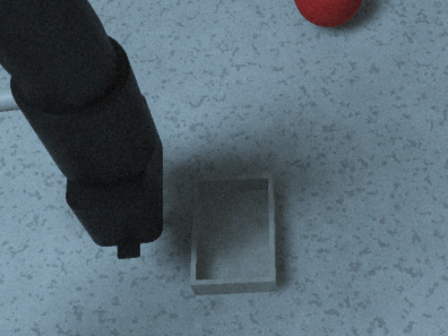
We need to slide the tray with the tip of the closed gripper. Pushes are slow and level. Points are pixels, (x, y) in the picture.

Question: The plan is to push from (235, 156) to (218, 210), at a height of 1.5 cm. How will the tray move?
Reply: It slides, and turns counterclockwise by about 10° (seen from above).
